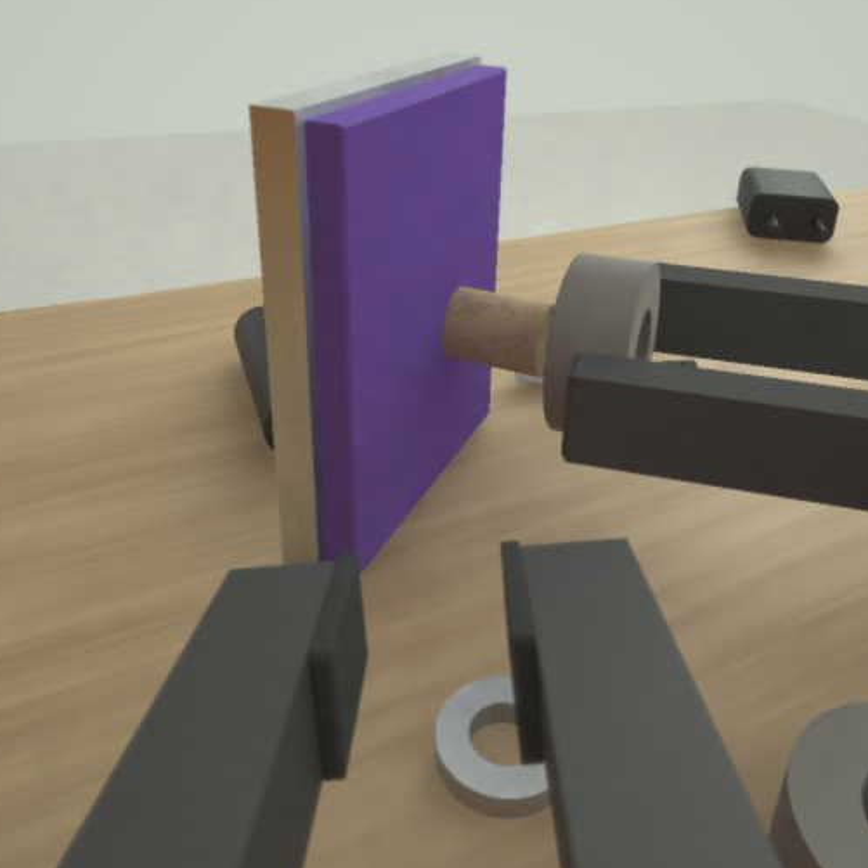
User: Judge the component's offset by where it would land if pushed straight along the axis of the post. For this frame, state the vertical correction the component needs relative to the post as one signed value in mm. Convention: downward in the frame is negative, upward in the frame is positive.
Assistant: -0.9 mm
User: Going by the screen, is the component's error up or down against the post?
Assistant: The error is up on the screen.
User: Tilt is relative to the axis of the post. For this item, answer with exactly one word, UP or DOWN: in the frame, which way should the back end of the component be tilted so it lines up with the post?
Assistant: DOWN
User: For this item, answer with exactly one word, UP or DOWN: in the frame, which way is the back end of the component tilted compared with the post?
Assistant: UP
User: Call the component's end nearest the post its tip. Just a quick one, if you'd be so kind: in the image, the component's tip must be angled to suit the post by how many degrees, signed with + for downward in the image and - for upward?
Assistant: -2.2°
